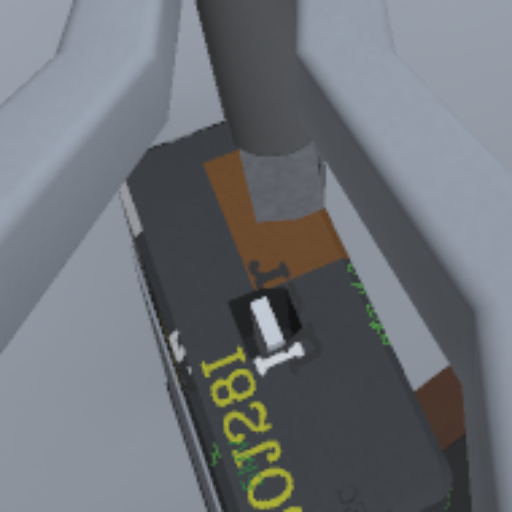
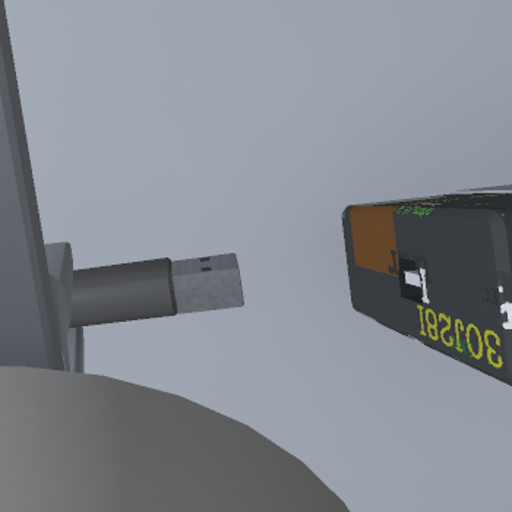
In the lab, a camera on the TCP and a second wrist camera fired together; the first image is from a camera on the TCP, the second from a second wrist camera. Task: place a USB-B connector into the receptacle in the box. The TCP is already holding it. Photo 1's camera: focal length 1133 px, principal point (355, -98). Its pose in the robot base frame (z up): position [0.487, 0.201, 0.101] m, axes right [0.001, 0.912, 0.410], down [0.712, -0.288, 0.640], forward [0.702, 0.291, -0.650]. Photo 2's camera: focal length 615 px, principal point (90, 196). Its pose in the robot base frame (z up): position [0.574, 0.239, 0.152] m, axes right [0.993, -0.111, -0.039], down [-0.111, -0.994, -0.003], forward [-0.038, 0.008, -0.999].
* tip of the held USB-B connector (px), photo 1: (292, 190)
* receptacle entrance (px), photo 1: (266, 318)
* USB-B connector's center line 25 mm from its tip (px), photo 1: (258, 25)
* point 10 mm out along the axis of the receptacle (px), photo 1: (261, 281)
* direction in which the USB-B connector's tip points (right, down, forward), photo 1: [0.09, 0.78, 0.62]
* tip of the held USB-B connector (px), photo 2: (239, 277)
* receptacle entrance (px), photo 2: (409, 279)
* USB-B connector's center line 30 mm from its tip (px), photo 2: (80, 297)
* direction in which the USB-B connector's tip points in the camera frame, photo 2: [0.97, -0.15, -0.17]
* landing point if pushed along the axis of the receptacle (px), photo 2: (412, 259)
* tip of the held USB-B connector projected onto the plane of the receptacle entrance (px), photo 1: (302, 320)

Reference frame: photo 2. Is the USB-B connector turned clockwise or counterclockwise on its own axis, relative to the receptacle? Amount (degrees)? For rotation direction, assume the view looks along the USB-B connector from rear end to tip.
clockwise, 23°

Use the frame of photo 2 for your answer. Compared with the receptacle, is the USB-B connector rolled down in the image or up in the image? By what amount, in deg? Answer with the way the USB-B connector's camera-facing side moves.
down, 23°

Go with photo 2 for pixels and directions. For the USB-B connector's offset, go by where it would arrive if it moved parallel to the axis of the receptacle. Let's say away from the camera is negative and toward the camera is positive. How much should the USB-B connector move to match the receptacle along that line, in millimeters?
-2.7 mm

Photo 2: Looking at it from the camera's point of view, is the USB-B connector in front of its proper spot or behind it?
front

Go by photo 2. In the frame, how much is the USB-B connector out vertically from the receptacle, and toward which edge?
3.7 mm, toward the top edge

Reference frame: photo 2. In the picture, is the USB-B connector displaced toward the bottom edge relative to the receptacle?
No

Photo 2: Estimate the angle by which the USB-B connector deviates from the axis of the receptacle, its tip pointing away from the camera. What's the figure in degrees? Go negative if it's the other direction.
-8

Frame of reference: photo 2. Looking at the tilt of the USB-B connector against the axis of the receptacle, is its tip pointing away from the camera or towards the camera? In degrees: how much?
towards, 8°

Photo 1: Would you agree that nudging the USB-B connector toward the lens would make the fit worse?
Yes
